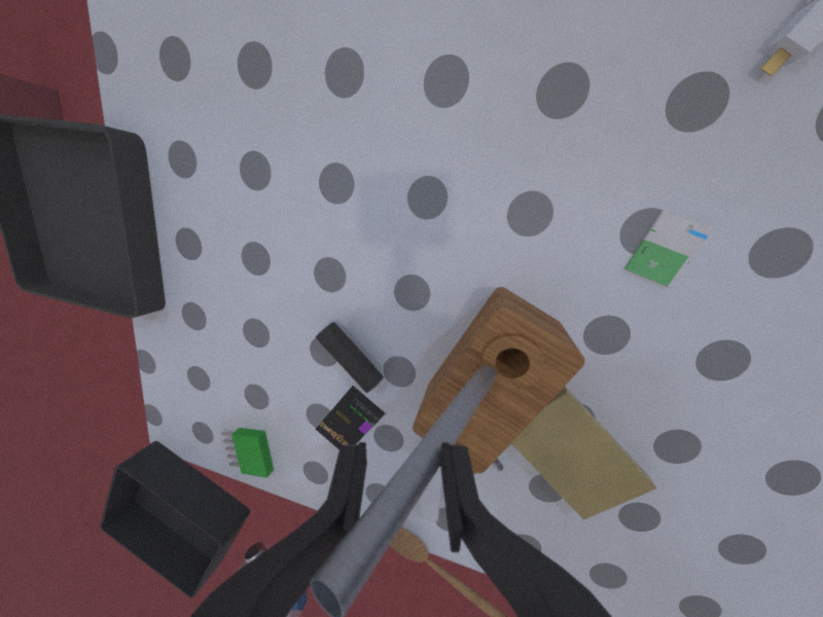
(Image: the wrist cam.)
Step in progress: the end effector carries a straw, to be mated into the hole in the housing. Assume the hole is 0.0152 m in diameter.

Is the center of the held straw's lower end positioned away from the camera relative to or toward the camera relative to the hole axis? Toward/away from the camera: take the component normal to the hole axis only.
away

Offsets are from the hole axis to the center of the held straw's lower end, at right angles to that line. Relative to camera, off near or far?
Far

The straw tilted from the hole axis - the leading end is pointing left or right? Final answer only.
right

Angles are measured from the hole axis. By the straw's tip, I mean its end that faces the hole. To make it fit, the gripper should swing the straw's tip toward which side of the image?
Left
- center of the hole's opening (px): (512, 363)
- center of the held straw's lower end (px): (486, 374)
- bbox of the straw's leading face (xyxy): [477, 365, 496, 383]
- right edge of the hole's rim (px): (529, 363)
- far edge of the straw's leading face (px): (487, 383)
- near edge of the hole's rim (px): (511, 348)
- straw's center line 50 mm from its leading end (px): (441, 438)
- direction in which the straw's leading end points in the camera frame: [0.51, -0.25, 0.83]
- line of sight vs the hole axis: 26°
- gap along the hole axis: 1.6 mm
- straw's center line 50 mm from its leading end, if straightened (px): (484, 448)
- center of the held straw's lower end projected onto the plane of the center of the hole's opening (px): (486, 372)
